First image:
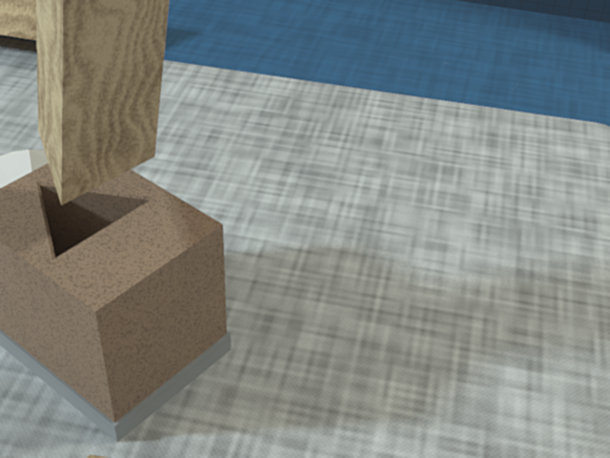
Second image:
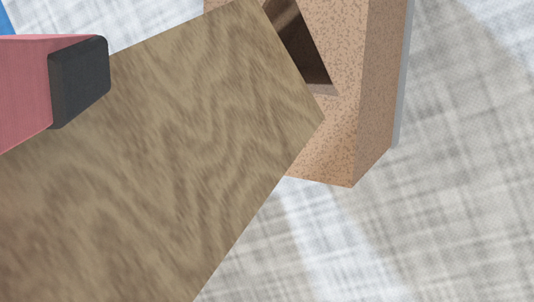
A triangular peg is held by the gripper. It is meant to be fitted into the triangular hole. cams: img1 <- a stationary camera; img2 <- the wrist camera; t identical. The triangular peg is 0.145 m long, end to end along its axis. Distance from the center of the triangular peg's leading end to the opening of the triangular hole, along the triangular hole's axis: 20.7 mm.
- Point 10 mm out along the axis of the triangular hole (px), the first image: x=77, y=189
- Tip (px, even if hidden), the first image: x=85, y=165
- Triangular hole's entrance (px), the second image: x=279, y=52
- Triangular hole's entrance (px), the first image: x=81, y=211
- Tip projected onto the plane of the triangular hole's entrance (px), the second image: x=284, y=64

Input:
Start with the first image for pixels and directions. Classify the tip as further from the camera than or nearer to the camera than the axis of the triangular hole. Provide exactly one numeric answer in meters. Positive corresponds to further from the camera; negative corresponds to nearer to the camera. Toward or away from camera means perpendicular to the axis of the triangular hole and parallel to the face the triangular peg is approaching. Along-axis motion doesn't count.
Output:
-0.0018

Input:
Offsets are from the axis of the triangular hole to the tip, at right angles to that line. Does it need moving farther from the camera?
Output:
Yes.
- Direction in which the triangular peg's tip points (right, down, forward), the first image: [-0.18, 0.76, 0.63]
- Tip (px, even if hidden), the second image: x=258, y=73
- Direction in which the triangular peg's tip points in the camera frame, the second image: [0.32, -0.38, 0.87]
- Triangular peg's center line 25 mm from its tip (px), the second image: x=227, y=98

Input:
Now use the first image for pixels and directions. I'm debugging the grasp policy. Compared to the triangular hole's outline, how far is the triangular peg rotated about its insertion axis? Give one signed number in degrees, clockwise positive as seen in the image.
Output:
-3°

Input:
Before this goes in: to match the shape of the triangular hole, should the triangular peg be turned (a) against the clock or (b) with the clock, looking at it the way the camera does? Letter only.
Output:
b
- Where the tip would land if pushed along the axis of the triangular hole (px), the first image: x=93, y=212
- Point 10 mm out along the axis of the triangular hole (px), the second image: x=266, y=56
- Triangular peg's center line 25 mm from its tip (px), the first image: x=87, y=104

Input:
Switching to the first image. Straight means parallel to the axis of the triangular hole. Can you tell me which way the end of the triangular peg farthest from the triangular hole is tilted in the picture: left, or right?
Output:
Right

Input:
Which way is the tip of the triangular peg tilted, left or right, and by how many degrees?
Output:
Left, 8 degrees

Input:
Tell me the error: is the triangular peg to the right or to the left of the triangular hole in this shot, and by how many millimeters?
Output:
To the right, 3.8 millimeters

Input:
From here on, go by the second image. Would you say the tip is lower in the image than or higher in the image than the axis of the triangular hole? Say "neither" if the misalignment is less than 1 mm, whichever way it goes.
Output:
Lower

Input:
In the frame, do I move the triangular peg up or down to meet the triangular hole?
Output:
up
